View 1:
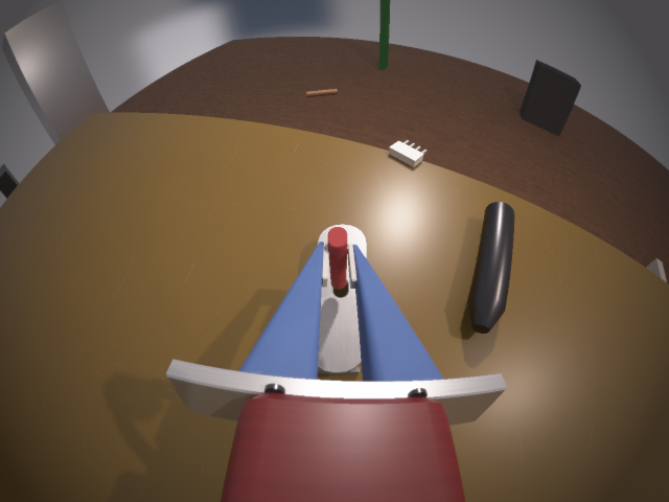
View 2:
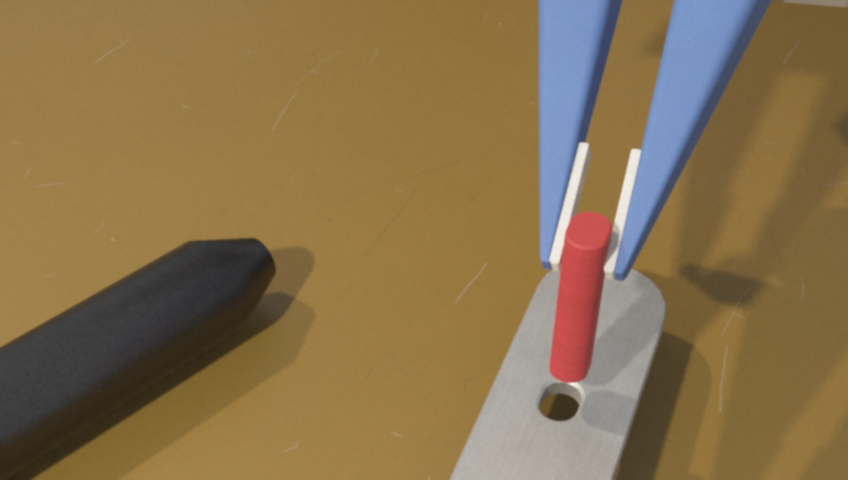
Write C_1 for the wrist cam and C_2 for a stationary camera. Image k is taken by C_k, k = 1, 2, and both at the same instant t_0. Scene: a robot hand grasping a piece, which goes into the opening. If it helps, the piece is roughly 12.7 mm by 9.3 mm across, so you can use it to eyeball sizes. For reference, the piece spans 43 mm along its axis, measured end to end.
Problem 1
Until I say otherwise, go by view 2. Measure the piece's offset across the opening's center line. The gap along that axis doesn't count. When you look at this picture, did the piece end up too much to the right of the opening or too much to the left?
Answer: right

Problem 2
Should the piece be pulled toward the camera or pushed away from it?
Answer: pulled

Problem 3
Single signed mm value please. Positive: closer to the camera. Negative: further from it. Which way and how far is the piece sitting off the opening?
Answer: -1

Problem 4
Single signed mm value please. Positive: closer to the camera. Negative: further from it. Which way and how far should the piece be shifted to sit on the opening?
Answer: 1
